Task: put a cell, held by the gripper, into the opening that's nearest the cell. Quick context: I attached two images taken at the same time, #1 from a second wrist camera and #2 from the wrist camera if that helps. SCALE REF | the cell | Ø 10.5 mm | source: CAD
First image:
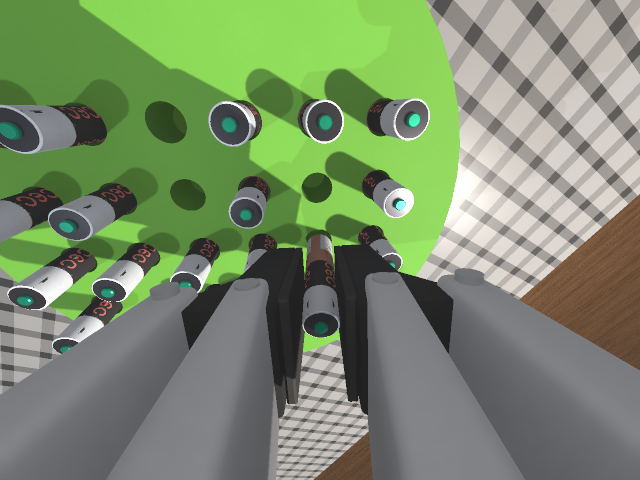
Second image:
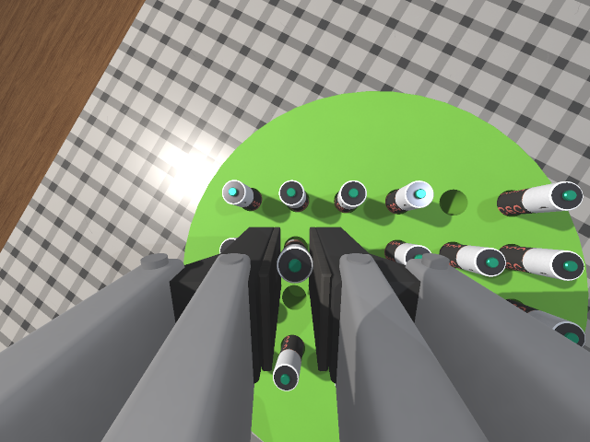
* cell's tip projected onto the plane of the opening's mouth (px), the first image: (318, 240)
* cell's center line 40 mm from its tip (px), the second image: (294, 262)
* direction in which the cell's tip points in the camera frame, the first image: [-0.01, -0.49, 0.87]
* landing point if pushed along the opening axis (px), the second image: (295, 249)
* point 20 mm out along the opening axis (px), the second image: (290, 252)
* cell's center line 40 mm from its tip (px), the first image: (320, 314)

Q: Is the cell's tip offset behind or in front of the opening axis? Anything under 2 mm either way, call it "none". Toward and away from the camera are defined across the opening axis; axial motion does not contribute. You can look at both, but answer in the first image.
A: none
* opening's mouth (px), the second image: (295, 248)
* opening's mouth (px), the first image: (318, 241)
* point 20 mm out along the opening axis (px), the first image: (324, 267)
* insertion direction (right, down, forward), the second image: [0.12, 0.04, 0.99]
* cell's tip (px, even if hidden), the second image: (294, 249)
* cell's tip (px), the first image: (319, 244)

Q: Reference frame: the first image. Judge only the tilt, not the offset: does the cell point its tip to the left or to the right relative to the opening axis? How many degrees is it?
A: right, 6.6°

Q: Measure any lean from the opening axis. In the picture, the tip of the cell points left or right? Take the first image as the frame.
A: right
